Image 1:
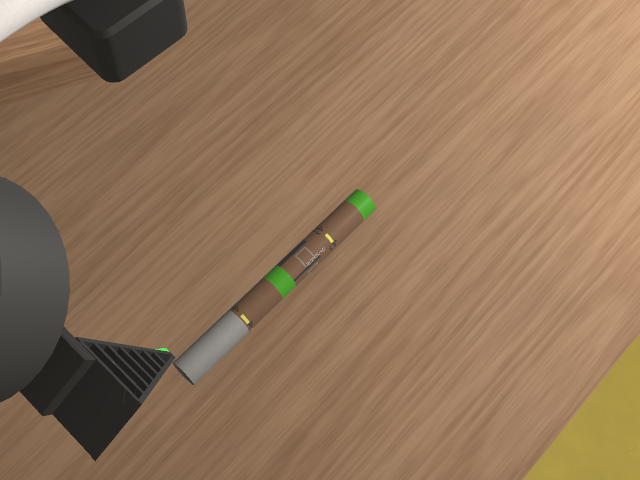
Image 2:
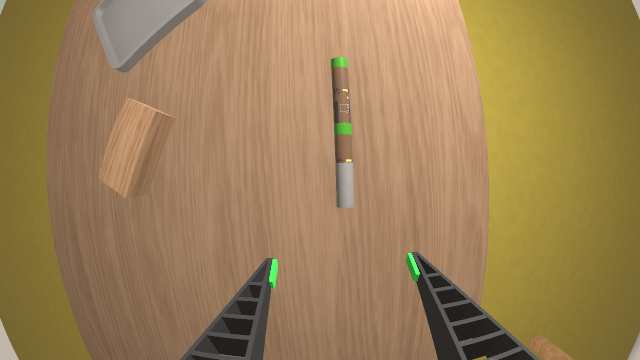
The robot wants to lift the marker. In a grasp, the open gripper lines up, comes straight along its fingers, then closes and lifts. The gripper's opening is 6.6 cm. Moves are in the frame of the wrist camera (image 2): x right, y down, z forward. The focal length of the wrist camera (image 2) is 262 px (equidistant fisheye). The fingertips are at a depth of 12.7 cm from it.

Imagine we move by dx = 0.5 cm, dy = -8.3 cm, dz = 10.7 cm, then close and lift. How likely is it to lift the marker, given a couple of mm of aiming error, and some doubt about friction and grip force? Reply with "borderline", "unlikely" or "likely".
borderline

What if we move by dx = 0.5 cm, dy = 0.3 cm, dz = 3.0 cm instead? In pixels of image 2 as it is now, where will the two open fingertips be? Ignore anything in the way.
[293, 252] and [399, 247]

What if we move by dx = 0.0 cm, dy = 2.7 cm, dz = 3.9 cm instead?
[287, 282] and [385, 278]

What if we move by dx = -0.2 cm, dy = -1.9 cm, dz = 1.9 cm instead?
[278, 219] and [394, 215]

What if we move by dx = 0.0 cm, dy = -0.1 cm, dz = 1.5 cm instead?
[281, 252] and [398, 247]
